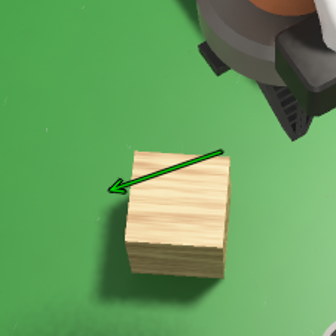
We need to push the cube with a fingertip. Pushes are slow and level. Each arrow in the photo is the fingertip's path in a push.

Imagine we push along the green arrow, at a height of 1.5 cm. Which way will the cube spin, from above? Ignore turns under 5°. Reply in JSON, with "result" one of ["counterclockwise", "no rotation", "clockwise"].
{"result": "counterclockwise"}
